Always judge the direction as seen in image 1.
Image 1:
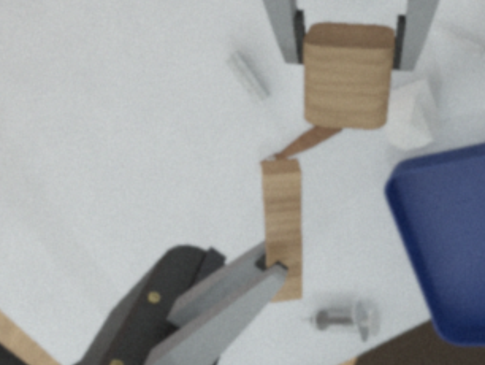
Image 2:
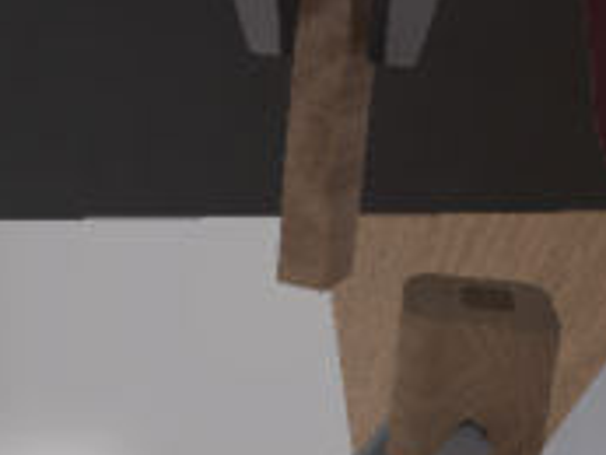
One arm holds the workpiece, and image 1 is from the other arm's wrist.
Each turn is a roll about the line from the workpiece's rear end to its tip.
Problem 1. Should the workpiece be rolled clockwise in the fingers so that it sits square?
yes
